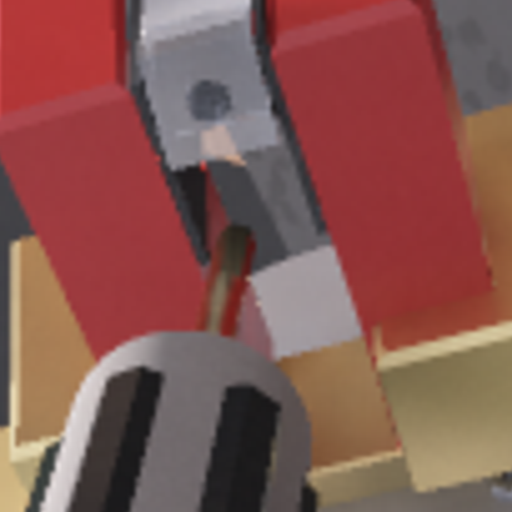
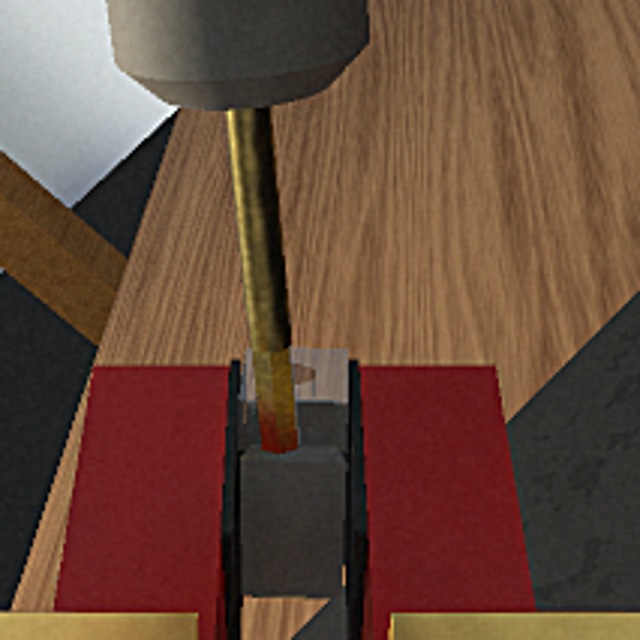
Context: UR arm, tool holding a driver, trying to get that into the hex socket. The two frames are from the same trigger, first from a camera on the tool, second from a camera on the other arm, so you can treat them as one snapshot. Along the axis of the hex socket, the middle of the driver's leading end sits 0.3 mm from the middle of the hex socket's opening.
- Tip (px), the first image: (237, 239)
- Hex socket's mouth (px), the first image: (209, 102)
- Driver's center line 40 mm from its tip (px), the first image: (183, 470)
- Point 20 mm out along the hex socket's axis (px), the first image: (205, 208)
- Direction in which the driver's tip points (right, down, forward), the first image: [0.16, -0.64, 0.75]
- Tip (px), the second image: (280, 445)
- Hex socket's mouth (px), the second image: (295, 374)
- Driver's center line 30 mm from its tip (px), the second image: (248, 114)
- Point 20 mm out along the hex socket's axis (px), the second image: (297, 180)
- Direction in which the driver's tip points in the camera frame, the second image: [0.08, 0.90, 0.43]
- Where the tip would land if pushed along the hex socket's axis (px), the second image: (280, 448)
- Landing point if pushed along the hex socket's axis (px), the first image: (237, 237)

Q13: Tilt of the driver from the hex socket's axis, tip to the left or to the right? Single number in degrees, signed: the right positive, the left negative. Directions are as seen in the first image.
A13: 6

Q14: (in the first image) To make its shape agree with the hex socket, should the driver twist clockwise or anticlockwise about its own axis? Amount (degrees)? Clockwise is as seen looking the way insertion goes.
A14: Unclear from this view: probably between 17° clockwise and 13° anticlockwise. A closer look or another angle would help.

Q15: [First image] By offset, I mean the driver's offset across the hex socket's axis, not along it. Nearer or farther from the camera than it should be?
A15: farther

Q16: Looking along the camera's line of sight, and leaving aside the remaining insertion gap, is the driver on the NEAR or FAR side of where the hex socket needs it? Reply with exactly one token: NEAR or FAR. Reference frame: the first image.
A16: FAR

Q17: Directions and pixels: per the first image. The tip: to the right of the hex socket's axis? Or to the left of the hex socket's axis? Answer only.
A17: Right

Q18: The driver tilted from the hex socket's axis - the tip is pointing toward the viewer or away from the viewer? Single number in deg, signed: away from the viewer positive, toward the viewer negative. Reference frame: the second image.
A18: -3

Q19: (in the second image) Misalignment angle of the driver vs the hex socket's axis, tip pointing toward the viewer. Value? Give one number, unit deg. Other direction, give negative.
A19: 3

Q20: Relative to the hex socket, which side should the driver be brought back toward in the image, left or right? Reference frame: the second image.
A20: Right
